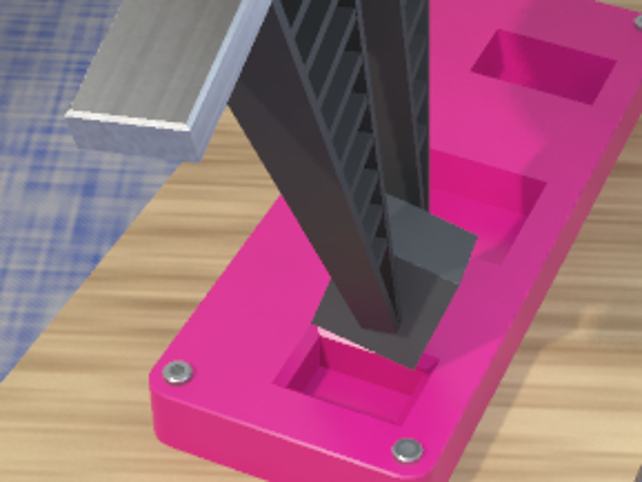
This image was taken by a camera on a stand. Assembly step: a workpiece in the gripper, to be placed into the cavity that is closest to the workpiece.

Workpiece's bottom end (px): [372, 323]
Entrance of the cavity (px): [356, 371]
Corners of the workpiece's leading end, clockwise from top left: [332, 275], [432, 322], [413, 371], [310, 323]
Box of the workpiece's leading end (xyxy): [310, 275, 432, 371]
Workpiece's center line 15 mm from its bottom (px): [398, 269]
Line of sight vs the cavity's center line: 44 degrees
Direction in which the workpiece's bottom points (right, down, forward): [-0.32, 0.57, 0.76]
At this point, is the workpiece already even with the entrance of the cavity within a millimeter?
No
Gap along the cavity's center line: 6.8 mm
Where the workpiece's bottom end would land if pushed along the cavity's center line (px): [371, 348]
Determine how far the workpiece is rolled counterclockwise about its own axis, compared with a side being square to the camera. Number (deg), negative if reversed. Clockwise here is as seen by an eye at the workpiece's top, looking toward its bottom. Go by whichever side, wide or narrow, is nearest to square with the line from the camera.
2
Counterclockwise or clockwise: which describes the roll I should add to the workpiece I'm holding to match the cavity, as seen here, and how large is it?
Clockwise, 7°.
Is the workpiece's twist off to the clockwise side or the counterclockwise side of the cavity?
counterclockwise
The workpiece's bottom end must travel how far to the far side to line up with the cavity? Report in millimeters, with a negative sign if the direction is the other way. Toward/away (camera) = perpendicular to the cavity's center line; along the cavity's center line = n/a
-6.0
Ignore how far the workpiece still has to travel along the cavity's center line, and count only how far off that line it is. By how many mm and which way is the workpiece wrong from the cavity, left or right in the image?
2.6 mm right
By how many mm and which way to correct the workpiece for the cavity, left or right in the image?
2.6 mm left
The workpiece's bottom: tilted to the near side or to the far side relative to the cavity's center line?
Far side
